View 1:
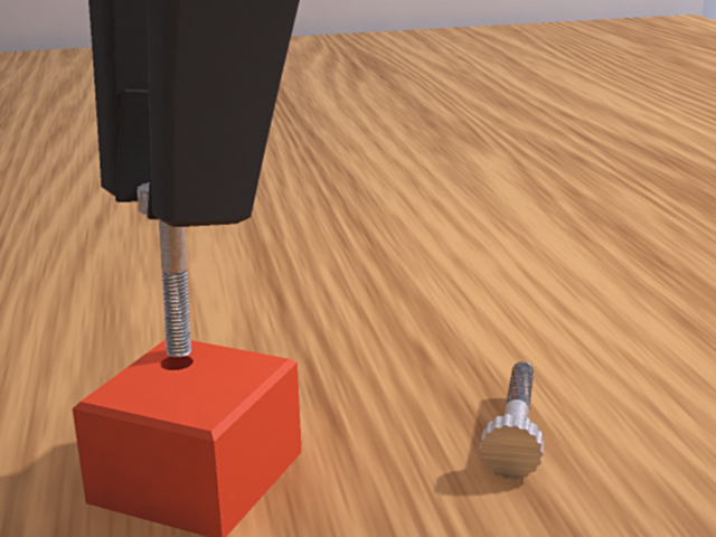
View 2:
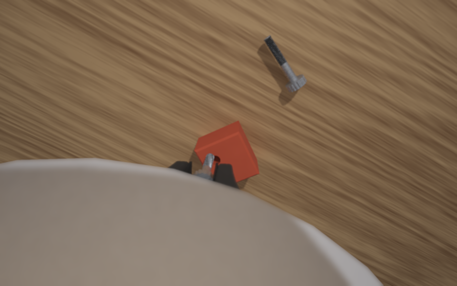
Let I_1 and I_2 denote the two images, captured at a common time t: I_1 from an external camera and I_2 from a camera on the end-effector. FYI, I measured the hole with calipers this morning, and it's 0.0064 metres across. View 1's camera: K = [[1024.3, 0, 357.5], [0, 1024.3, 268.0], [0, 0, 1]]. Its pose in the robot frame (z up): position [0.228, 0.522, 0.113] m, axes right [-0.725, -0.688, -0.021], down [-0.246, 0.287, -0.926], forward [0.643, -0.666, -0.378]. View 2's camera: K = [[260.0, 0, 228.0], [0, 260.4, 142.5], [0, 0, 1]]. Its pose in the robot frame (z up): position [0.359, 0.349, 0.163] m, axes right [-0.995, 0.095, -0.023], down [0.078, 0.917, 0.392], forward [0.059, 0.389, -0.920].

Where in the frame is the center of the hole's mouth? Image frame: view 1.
[176, 362]
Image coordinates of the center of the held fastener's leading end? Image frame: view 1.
[178, 352]
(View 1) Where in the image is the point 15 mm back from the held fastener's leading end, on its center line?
[174, 280]
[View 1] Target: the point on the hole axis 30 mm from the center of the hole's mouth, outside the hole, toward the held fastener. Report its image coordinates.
[162, 216]
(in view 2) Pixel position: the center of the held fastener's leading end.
[210, 156]
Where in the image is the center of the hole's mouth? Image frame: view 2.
[215, 160]
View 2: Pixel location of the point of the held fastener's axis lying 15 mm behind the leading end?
[207, 167]
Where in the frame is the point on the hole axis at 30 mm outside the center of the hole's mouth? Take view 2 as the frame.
[211, 187]
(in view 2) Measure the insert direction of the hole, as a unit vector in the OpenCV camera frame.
[0.02, -0.39, 0.92]
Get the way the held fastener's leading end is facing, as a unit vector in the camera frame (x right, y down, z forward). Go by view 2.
[0.05, -0.34, 0.94]
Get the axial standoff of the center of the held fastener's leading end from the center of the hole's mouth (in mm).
0
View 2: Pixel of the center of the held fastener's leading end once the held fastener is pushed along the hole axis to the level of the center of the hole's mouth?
[210, 156]
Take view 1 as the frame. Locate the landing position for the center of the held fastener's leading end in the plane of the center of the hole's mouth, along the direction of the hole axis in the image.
[179, 353]
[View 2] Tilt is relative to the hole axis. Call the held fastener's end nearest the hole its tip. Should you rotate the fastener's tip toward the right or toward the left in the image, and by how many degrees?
Toward the left, 2°
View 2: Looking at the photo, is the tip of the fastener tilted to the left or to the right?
To the right.
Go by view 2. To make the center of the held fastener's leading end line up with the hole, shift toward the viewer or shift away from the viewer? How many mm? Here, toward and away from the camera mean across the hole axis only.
2 mm away
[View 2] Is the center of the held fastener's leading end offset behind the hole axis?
no
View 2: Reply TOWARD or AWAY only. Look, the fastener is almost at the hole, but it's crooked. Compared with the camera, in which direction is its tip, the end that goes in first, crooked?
AWAY
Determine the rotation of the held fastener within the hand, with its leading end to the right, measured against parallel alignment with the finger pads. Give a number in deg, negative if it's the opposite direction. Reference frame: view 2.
1
